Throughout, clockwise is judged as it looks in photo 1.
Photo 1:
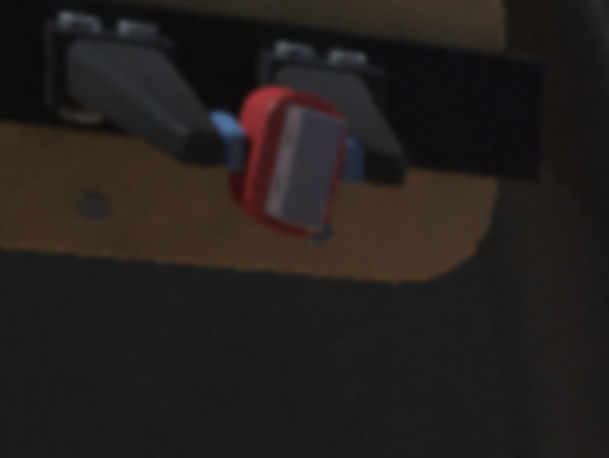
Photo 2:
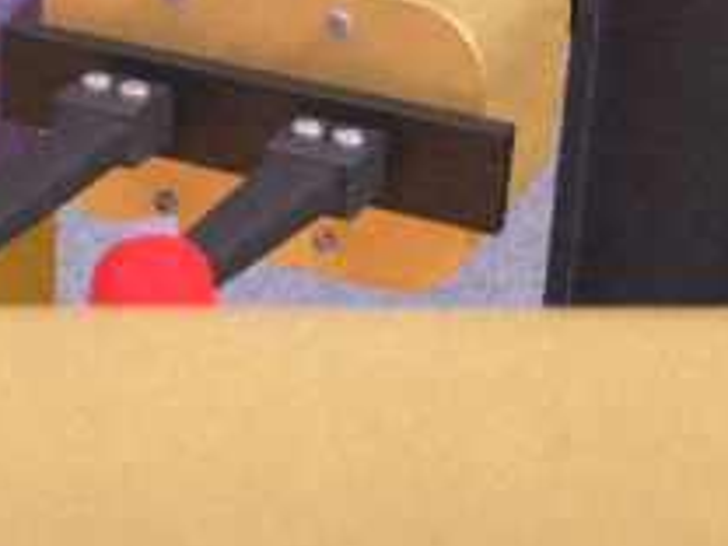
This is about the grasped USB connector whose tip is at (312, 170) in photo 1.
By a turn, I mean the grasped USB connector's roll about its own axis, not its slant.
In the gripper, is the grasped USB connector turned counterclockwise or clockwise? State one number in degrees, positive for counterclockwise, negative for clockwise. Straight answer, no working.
-11.6
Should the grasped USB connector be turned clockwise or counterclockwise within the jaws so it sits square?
Counterclockwise
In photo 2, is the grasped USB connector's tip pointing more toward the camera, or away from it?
Away
